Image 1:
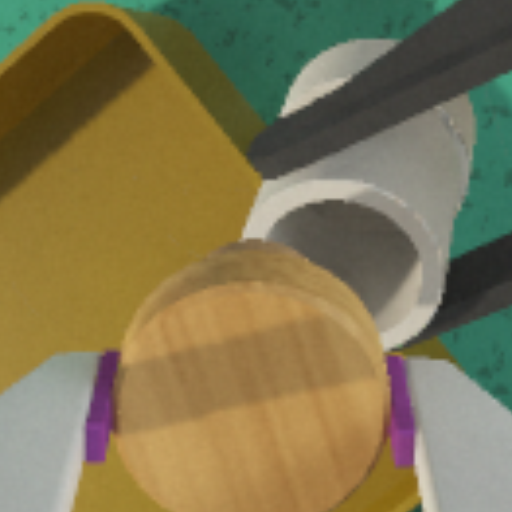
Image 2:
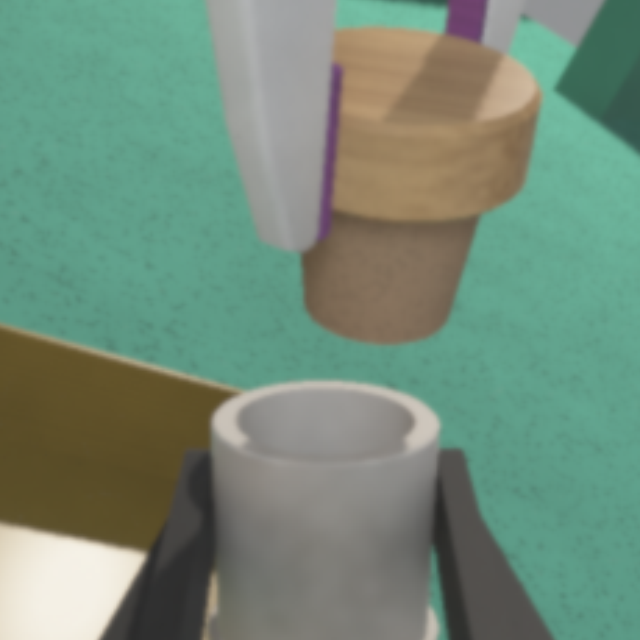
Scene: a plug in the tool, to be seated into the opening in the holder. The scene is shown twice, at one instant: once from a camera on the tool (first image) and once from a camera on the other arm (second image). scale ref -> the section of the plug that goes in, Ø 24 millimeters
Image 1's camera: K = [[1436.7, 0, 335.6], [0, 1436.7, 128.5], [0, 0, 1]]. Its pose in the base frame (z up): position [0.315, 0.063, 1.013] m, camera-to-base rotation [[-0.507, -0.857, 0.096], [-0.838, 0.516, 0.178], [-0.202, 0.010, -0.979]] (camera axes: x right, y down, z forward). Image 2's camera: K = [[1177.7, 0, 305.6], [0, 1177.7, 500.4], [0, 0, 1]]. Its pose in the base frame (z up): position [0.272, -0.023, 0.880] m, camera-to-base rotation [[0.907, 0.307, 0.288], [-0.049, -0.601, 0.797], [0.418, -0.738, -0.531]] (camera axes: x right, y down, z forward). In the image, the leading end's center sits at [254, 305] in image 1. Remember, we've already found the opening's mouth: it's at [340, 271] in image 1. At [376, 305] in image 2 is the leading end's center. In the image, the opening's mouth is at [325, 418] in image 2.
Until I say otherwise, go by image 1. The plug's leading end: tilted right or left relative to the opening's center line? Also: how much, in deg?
left, 8 degrees

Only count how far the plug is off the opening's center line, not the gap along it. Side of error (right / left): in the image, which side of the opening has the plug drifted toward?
Left

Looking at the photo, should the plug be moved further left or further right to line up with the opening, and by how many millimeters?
Further right, 10.3 mm

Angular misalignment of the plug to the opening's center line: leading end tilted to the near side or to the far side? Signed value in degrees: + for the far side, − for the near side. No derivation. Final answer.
13

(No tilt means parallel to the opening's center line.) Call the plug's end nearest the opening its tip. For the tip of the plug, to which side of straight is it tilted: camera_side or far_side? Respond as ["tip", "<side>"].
["tip", "far_side"]

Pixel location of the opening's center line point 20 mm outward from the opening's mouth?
[318, 350]

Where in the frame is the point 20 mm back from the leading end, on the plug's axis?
[252, 370]

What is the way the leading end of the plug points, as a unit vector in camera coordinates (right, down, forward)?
[-0.04, -0.29, 0.96]

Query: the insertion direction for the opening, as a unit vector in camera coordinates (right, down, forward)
[0.15, -0.45, 0.88]

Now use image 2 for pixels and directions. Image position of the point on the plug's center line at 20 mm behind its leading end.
[392, 167]

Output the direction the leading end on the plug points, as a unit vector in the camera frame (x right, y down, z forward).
[-0.06, 0.76, 0.64]

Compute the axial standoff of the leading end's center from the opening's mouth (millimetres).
13.8 mm

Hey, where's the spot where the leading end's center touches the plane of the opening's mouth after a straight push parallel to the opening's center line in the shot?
[373, 399]

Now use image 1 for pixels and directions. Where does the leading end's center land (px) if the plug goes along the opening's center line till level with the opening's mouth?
[272, 253]
